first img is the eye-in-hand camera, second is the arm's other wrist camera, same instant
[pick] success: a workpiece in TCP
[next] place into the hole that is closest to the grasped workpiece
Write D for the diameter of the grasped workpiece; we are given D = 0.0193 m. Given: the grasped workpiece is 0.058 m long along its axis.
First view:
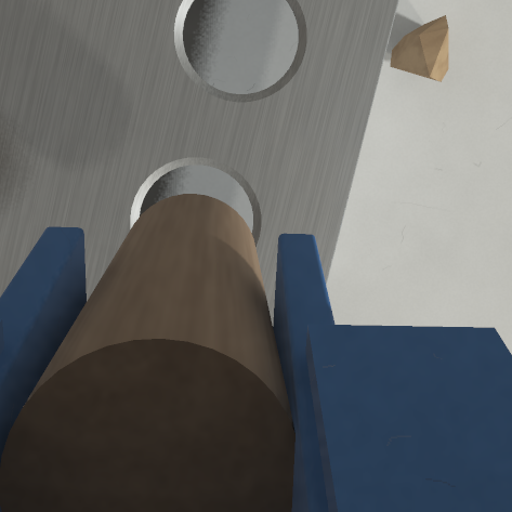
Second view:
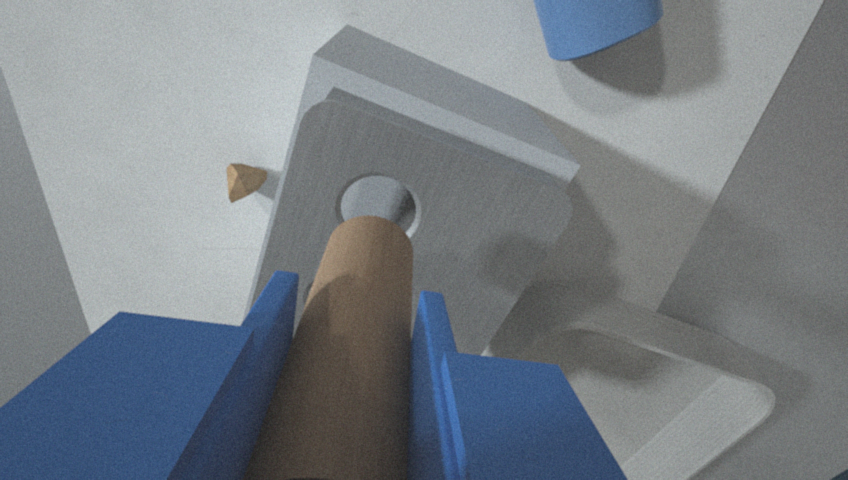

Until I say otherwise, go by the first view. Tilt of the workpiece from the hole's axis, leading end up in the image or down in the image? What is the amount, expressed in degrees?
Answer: up, 1°

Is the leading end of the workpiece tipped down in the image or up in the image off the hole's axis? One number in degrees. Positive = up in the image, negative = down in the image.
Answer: 1

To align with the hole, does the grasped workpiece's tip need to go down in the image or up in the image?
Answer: up

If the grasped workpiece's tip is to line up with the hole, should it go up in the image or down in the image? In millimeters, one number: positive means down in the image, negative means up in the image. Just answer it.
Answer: -1.4

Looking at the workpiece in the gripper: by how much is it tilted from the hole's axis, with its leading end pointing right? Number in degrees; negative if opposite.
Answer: -1

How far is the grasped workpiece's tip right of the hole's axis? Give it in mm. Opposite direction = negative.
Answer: 0.5
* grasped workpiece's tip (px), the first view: [190, 258]
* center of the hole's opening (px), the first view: [196, 222]
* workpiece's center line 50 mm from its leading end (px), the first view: [163, 422]
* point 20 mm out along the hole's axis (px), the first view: [188, 245]
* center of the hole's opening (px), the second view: [378, 212]
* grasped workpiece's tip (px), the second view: [370, 253]
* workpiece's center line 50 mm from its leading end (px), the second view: [330, 462]
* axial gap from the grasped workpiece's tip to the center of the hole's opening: 22.7 mm
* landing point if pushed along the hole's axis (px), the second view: [377, 207]
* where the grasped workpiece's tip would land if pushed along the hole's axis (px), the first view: [199, 229]
